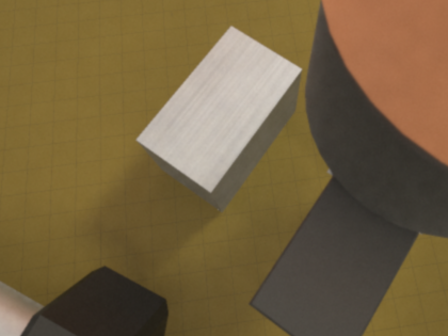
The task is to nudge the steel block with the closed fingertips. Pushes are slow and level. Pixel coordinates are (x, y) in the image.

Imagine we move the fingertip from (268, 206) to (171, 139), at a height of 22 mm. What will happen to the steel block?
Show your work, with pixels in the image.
In the image, it goes mostly left.
The center of mass is at (226, 123).
The push's line passes below the center of mass.
Pushing left, below the center of mass, turns it clockwise.
Answer: It slides, and turns clockwise by about 50° (seen from above).
